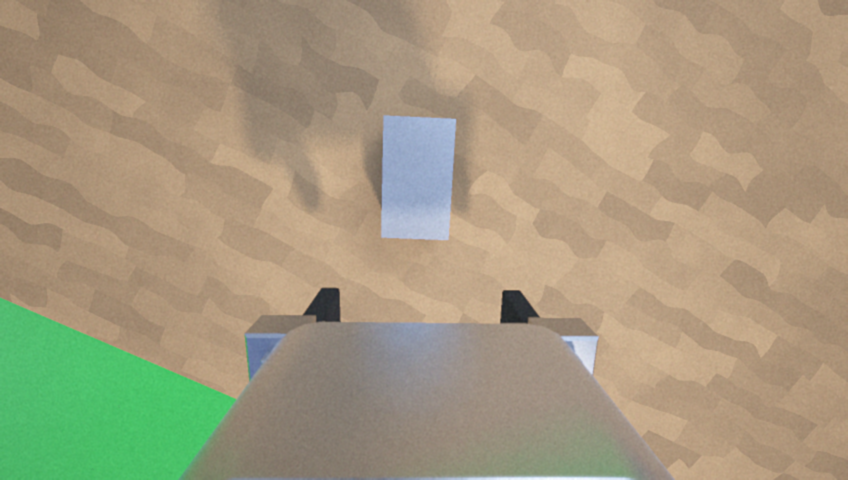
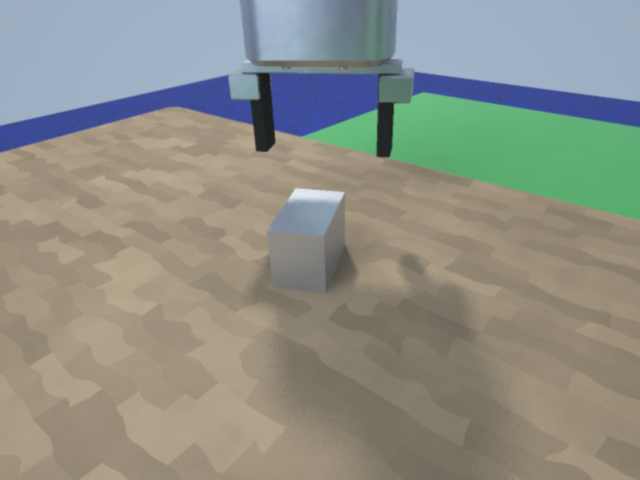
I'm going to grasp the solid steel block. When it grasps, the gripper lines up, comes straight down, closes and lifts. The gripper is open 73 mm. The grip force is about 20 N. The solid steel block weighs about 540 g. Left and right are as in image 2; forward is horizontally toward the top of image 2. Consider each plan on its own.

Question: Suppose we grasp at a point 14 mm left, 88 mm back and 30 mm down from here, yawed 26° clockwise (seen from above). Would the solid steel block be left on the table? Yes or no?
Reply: Yes

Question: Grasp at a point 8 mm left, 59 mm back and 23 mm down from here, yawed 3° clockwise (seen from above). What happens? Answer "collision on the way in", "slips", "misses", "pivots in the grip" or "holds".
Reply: holds

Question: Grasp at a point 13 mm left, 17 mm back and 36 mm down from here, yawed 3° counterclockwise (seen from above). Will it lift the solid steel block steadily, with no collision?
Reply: No.

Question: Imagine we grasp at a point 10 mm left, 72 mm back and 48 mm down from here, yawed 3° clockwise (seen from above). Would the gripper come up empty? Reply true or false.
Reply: false

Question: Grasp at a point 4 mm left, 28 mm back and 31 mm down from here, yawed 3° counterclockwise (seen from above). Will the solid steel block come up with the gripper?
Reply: Yes.

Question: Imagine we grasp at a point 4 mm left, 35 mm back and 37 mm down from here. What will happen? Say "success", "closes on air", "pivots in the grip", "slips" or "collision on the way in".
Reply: success

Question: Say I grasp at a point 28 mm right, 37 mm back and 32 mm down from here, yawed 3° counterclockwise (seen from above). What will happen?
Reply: A finger hits the solid steel block on the way in.

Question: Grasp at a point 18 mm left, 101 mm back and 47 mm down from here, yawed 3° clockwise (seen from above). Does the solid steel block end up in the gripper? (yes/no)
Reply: no

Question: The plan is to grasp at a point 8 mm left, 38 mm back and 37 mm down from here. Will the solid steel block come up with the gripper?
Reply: Yes

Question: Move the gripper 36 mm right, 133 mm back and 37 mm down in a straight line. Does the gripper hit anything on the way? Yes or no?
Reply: Yes

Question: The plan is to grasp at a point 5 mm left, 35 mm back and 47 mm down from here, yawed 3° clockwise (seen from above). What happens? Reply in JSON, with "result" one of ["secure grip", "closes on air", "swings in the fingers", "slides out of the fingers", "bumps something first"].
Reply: {"result": "secure grip"}

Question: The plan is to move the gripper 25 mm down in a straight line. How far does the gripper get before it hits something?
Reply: All the way
